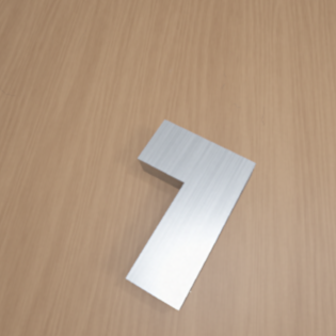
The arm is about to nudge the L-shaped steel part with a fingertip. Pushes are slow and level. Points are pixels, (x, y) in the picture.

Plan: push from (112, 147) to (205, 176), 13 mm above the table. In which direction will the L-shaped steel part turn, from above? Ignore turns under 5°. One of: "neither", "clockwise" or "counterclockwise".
clockwise
